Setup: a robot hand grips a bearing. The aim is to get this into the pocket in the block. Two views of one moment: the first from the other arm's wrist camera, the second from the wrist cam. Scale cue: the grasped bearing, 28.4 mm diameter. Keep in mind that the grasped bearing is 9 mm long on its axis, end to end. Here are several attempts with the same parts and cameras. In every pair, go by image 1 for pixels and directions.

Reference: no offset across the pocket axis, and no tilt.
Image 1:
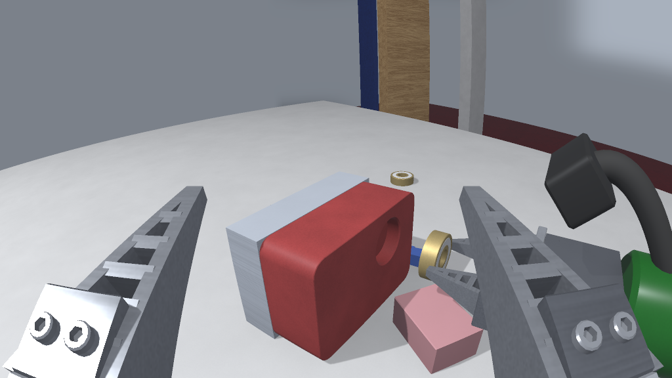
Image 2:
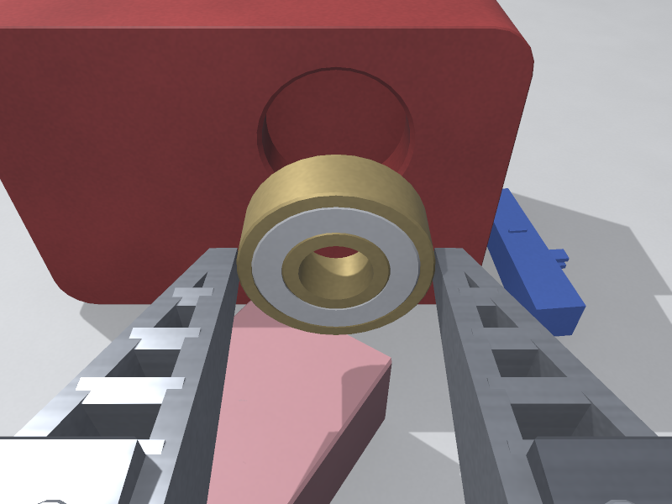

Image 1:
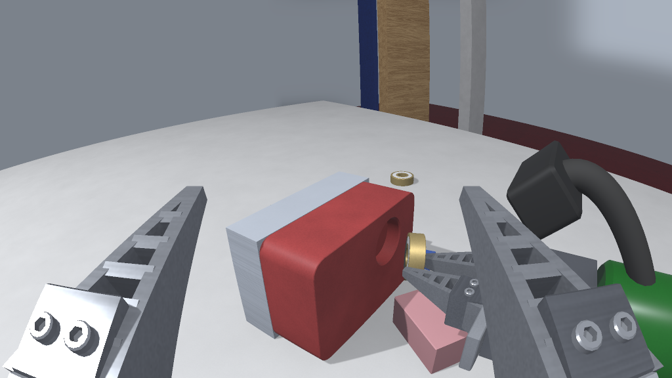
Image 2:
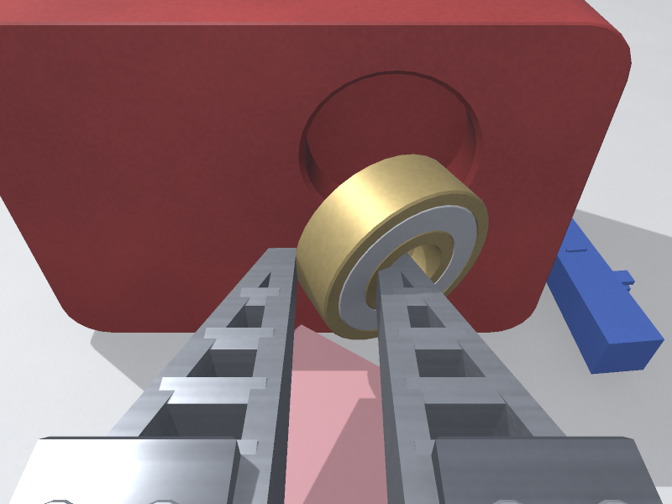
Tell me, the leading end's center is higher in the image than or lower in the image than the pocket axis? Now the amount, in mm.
5.3 mm lower
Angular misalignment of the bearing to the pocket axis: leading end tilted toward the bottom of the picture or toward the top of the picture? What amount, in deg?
13.2° down

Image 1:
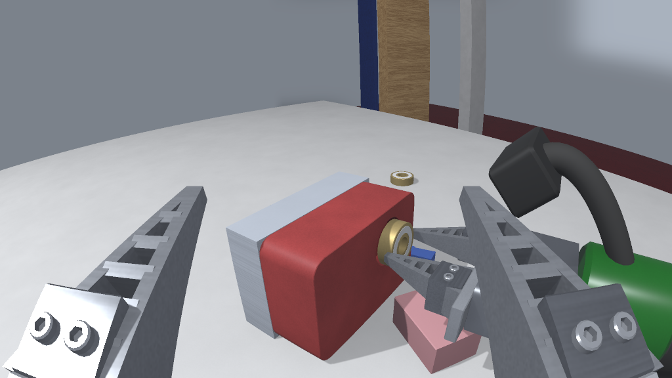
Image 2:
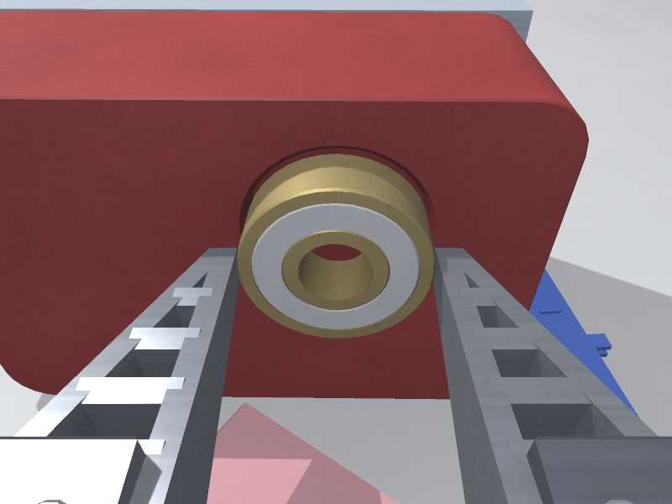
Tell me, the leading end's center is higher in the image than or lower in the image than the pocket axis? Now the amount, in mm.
0.0 mm
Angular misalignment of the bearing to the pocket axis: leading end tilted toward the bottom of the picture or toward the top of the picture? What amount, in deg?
1.0° down

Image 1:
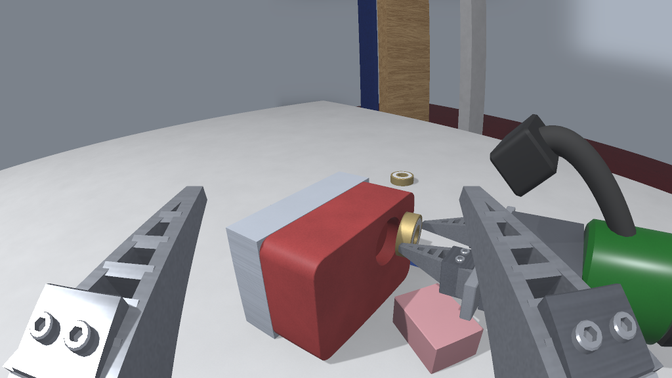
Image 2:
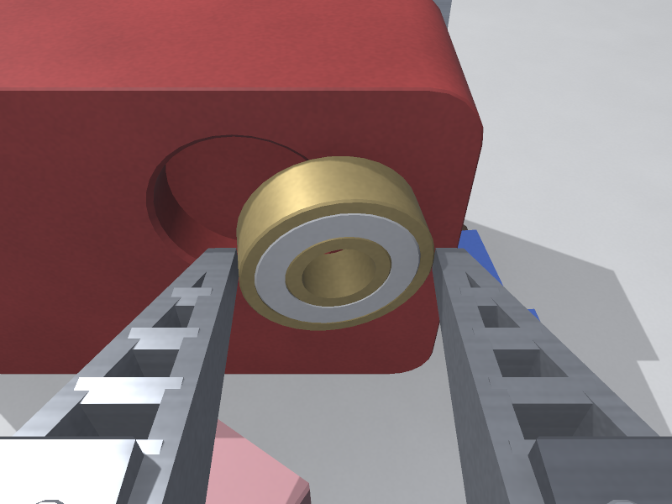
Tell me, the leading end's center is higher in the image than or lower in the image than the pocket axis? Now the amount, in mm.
7.0 mm higher
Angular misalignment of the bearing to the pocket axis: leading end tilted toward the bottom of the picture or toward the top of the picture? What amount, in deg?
3.3° down

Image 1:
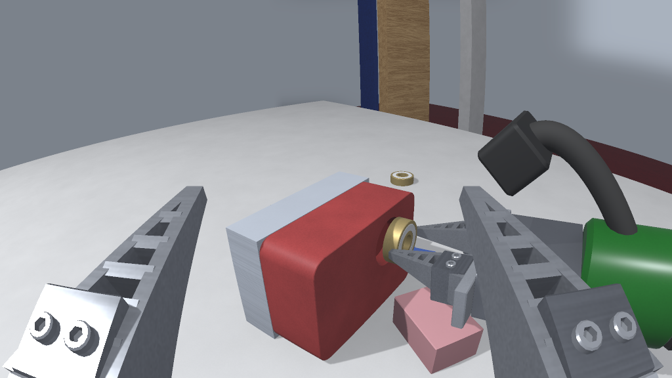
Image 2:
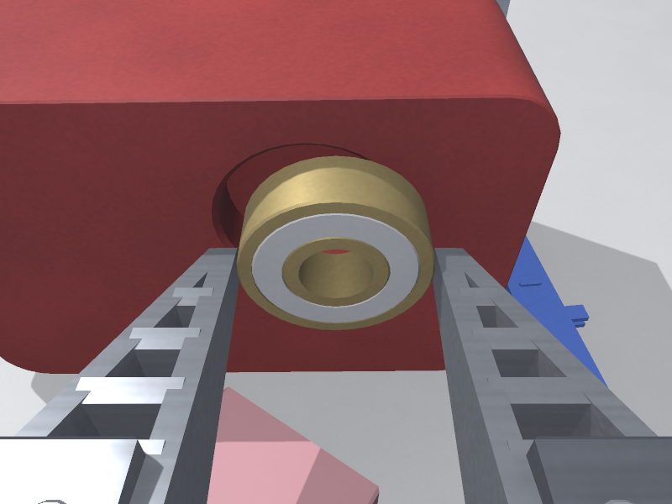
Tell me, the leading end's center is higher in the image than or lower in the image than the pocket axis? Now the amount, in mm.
2.2 mm higher
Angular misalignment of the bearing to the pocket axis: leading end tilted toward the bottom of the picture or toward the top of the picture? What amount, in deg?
0.6° down

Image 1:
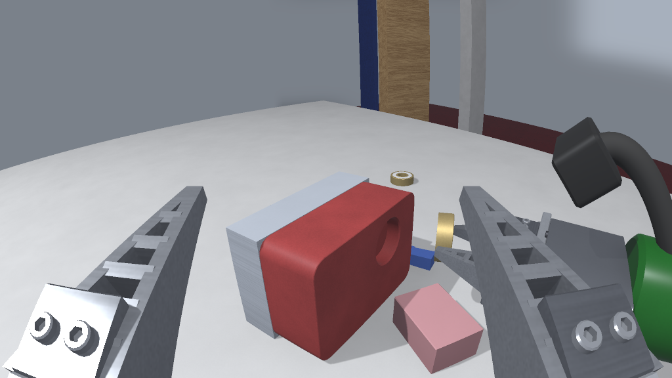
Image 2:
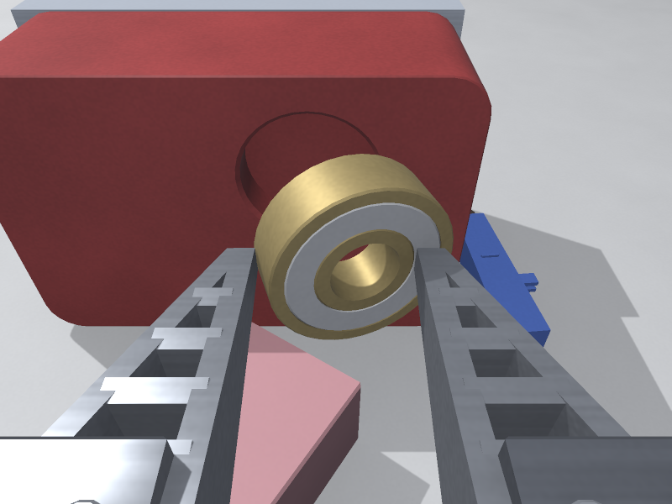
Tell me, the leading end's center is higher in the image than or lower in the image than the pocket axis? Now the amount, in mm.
10.6 mm higher
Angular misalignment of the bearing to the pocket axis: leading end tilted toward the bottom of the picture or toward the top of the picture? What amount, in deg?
10.8° down
